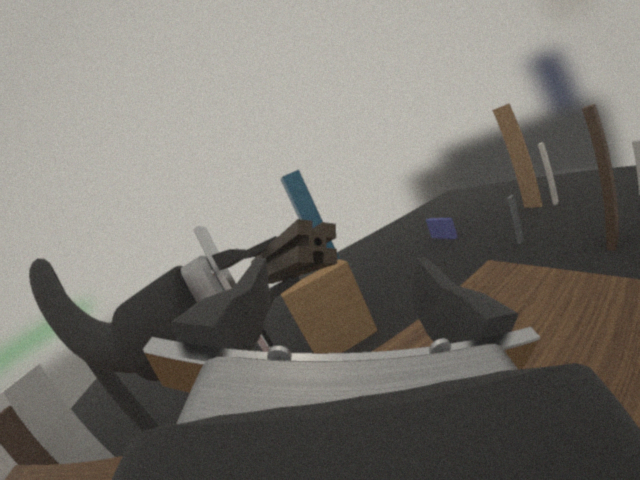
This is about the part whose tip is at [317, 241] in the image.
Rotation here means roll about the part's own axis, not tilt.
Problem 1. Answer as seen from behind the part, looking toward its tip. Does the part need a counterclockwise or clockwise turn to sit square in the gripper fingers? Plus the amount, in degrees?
clockwise, 32 degrees
